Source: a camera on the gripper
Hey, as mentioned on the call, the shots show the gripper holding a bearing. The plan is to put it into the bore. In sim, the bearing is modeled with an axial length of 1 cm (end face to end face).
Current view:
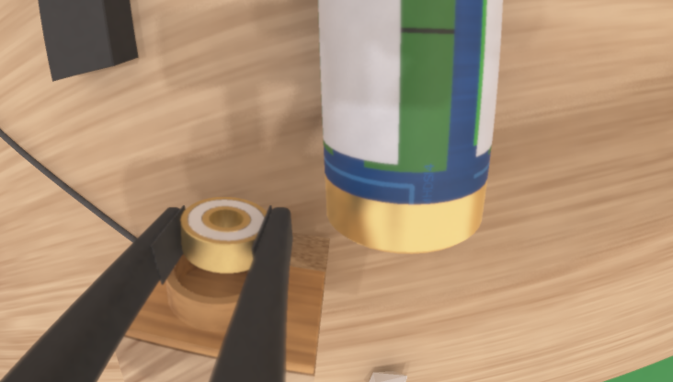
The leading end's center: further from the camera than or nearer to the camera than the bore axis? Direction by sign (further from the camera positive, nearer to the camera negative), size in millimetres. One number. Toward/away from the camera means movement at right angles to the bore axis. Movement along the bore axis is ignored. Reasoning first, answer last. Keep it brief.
Leading end at [225, 245], bore at [217, 268]
Gap along the axis ≈ 10.5 mm
Pushed straight in, it lands at [225, 271]
Its miss has a component of 3.0 px nearer to the camera
Scale that way ≈ 1.84 px/mm
Offset = 3.0 / 1.84 = 1.6 mm
Final answer: -1.6
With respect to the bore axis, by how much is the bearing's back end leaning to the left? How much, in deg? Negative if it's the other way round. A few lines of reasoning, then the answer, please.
Leading end at [225, 245]
10 mm back along its center line: [226, 218]
If it were straight, that would be at [226, 218]
The difference has a component of 0.0 px to the right
At about 3.2 px/mm, that's 0.0 / 3.2 = 0.0 mm
Its back end leans asin(0.0 / 10) = 0° that way
Final answer: 0
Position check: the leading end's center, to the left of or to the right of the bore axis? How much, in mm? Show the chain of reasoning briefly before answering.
Leading end at [225, 245], bore at [217, 268]
Gap along the axis ≈ 10.5 mm
Pushed straight in, it lands at [225, 271]
Its miss has a component of 8.1 px to the right
Scale that way ≈ 2.93 px/mm
Offset = 8.1 / 2.93 = 2.8 mm
Final answer: 2.8 mm right
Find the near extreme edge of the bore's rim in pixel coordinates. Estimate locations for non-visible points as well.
[217, 296]
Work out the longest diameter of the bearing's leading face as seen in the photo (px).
87
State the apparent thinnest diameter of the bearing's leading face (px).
51
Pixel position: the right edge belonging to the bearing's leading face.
[269, 245]
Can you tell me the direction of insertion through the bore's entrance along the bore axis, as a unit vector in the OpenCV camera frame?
[-0.18, 0.87, 0.46]
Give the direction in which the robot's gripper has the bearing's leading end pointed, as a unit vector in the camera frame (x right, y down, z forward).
[-0.18, 0.87, 0.46]
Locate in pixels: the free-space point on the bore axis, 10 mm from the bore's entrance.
[217, 243]
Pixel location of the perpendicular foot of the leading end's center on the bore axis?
[217, 242]
